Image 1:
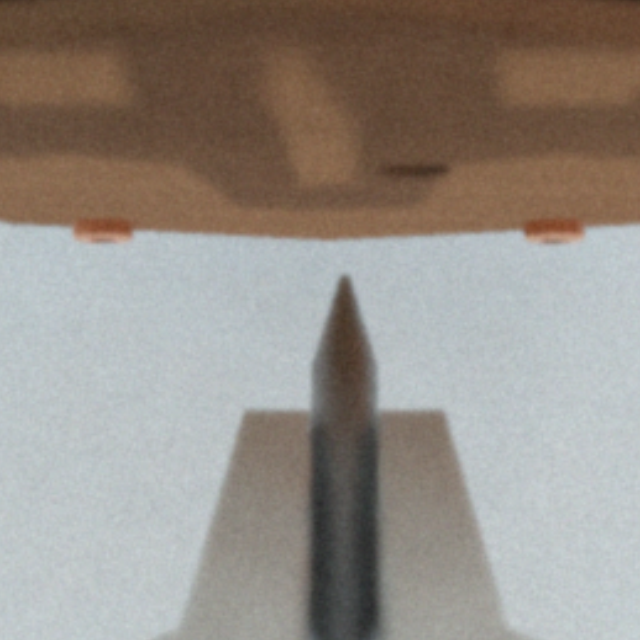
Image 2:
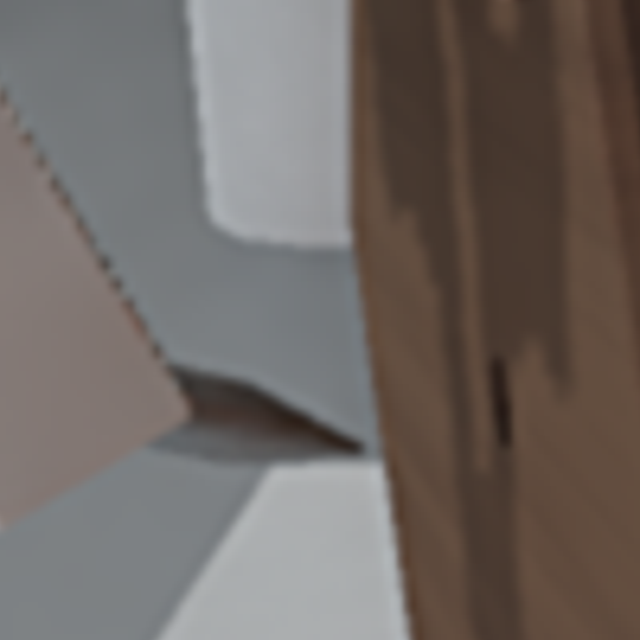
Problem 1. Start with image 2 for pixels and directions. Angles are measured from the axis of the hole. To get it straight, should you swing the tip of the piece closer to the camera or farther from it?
closer
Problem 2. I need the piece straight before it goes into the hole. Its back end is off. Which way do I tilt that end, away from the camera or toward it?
Away from the camera.
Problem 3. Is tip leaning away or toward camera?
away
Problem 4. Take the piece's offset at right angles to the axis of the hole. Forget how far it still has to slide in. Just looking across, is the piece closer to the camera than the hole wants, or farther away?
farther away
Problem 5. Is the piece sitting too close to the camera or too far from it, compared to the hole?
Too far
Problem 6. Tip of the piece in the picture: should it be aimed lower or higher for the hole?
higher
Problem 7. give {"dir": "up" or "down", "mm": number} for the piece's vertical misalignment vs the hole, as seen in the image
{"dir": "down", "mm": 1.9}
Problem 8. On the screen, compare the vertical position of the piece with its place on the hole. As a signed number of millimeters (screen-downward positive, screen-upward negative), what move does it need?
-1.9 mm
